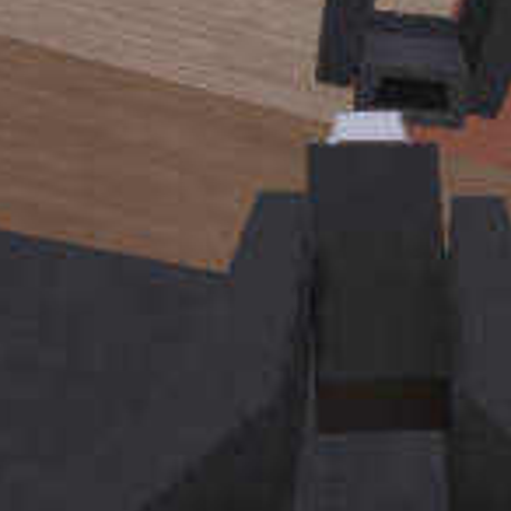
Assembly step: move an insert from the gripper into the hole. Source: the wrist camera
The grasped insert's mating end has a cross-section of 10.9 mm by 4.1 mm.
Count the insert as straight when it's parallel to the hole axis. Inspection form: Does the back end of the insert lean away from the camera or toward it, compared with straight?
The back end leans 4° away from the camera.

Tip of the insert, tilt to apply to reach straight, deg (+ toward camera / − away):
-4°

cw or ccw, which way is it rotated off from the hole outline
ccw

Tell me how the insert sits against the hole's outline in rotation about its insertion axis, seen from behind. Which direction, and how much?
Counterclockwise, 6 degrees

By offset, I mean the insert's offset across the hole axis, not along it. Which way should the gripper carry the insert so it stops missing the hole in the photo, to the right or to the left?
It should carry it to the right.
